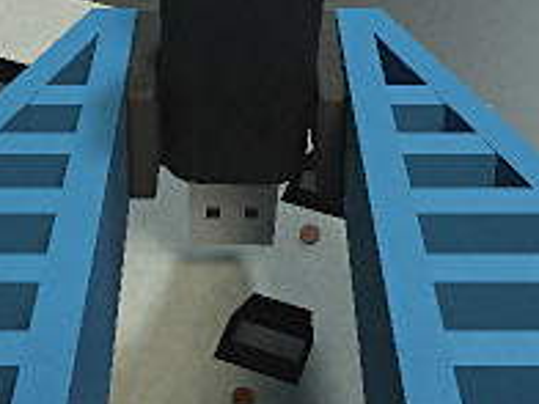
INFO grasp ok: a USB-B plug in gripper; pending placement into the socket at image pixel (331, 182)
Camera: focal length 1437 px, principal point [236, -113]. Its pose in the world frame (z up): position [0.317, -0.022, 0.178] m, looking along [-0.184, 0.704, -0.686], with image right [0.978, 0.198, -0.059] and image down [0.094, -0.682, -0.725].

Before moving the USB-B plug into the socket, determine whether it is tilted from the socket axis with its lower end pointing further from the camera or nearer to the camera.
further
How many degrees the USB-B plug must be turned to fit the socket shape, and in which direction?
21° clockwise
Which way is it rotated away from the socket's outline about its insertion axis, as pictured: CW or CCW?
CCW
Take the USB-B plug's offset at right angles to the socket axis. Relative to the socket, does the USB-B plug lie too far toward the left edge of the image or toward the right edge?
It lies too far toward the left edge.
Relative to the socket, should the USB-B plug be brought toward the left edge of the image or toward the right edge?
It should be brought toward the right edge.
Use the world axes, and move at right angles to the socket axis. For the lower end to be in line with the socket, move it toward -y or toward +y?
+y
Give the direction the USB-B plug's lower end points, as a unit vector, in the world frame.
[-0.09, 0.01, -1.00]
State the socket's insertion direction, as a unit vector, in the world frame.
[0.00, 0.00, -1.00]
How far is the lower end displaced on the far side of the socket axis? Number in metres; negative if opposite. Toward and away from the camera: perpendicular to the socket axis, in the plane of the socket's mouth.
-0.0066
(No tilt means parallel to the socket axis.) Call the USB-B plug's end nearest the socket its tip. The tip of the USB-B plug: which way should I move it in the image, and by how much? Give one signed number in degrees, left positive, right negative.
-5°
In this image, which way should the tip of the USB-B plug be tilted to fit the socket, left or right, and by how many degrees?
Right, 5 degrees
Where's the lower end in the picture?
[230, 212]
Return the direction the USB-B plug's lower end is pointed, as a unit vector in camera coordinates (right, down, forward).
[-0.03, 0.71, 0.71]
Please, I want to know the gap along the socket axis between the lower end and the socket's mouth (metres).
0.0055 m
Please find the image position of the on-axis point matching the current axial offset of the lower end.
[330, 149]
